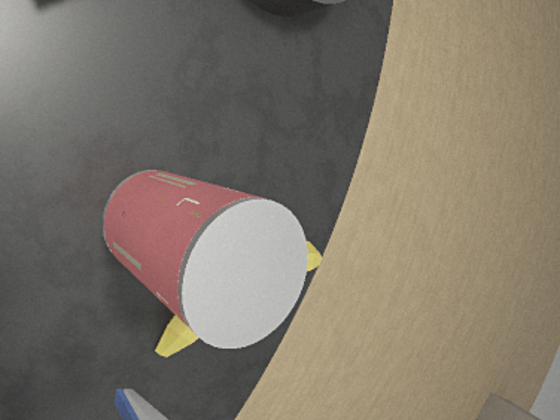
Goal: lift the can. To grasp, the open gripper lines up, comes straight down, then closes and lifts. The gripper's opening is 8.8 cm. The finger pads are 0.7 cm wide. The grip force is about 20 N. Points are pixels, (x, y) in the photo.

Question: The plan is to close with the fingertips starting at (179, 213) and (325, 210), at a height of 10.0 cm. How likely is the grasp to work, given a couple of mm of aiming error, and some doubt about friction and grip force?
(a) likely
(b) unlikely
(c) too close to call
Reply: b
